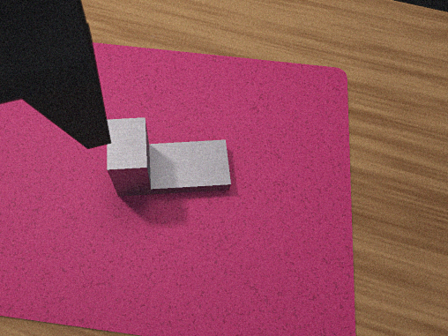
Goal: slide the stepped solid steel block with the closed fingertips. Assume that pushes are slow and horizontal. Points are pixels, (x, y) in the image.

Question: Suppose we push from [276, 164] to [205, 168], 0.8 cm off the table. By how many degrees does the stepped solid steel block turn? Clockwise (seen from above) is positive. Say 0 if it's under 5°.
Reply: 0
